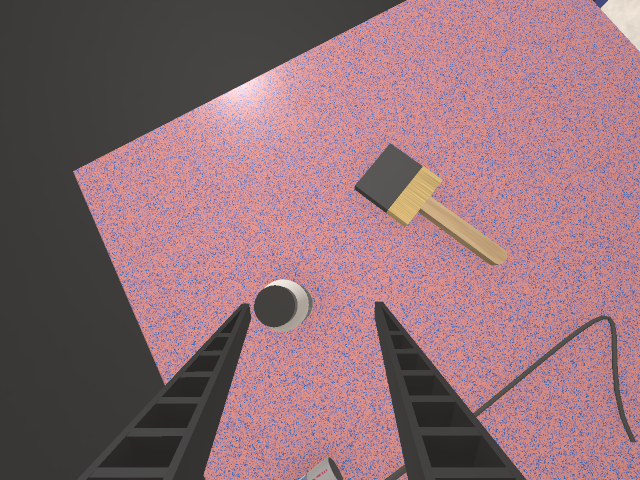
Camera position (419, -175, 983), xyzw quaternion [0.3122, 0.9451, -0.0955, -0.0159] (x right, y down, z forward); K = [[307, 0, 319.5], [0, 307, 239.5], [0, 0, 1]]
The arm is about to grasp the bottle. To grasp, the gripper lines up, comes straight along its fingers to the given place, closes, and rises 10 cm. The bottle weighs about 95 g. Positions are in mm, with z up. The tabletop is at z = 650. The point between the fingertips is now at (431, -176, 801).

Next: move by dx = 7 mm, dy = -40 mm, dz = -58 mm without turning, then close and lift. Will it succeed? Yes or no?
Yes

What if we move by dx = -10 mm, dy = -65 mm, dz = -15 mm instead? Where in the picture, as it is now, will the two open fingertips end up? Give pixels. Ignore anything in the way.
(214, 219) and (322, 217)

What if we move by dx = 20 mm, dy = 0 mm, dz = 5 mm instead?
(218, 333) and (347, 331)
